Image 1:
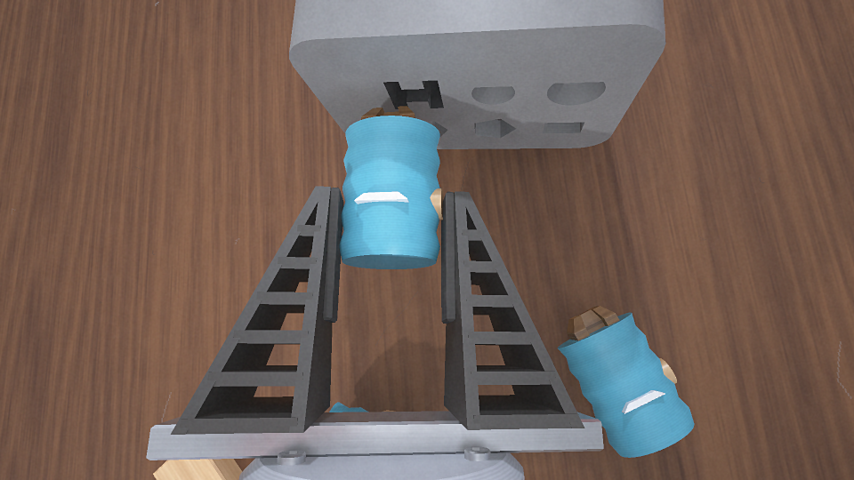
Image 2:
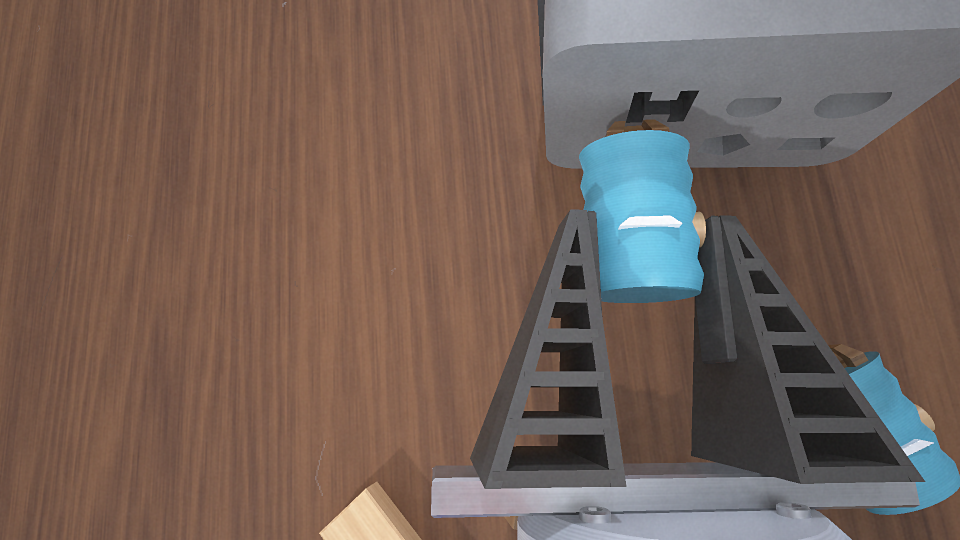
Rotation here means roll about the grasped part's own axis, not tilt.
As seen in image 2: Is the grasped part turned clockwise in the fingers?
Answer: no
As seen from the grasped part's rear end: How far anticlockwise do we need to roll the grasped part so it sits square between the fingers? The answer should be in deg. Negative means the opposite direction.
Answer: -12
